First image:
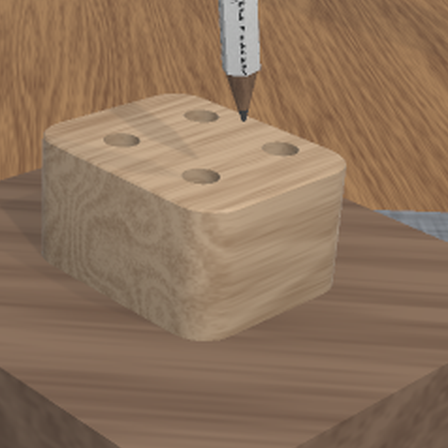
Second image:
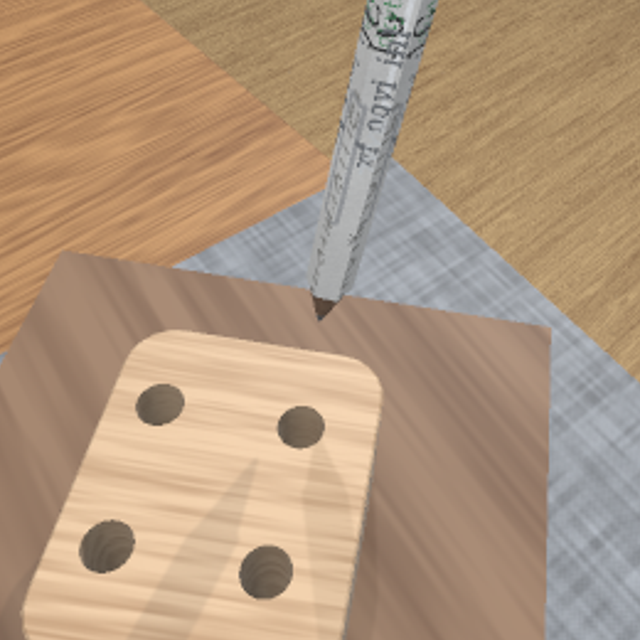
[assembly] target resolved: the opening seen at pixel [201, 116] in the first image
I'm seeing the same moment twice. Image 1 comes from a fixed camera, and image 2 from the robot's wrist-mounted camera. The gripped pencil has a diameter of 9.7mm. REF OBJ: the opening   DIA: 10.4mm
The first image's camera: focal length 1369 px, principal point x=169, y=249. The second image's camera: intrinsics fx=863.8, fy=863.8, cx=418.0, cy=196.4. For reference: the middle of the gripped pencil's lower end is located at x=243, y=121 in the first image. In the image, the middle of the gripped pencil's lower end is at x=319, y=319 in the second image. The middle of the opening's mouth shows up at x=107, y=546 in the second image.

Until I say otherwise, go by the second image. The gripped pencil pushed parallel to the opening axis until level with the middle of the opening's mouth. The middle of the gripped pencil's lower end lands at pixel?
x=318, y=371
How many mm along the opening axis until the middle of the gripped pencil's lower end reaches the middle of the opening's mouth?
21 mm
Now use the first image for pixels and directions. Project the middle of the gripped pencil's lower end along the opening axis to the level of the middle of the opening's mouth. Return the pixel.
x=237, y=195
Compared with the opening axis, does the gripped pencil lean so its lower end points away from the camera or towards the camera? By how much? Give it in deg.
4° away
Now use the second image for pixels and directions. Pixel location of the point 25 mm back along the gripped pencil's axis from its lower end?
x=337, y=251
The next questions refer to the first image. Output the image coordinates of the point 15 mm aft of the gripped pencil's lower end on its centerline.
x=241, y=66
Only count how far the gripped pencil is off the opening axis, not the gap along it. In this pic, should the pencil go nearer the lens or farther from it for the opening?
Farther
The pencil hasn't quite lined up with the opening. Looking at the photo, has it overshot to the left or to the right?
It has overshot to the right.
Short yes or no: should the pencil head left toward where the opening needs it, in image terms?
Yes
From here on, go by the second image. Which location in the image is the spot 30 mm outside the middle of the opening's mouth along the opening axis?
x=78, y=476
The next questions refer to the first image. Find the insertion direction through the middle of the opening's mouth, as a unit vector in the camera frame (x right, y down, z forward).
[-0.05, 0.89, 0.45]
